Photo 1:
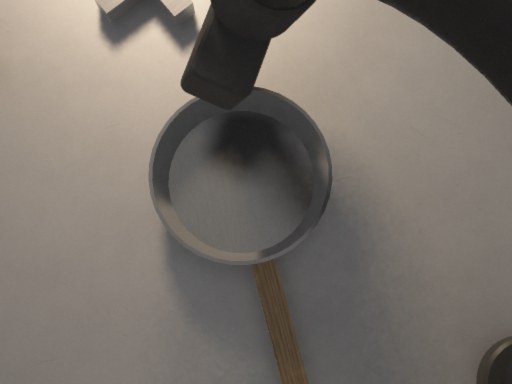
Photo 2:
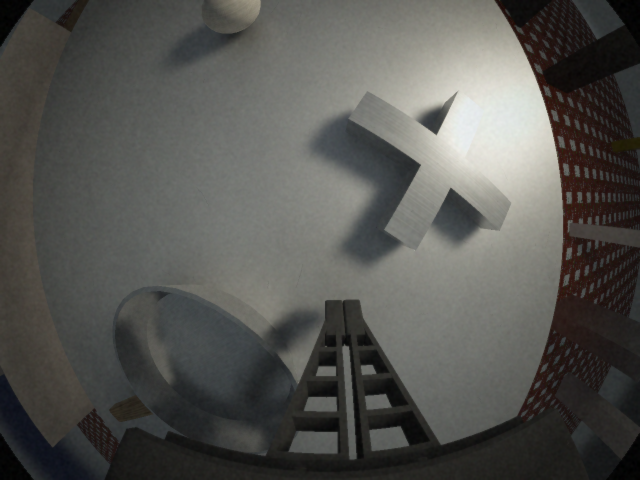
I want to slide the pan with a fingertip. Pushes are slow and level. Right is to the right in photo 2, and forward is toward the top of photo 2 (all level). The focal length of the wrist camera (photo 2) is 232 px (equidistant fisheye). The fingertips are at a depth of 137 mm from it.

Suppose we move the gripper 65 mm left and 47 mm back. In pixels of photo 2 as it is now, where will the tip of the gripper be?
[247, 362]

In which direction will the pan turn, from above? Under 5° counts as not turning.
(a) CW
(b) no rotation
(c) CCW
b
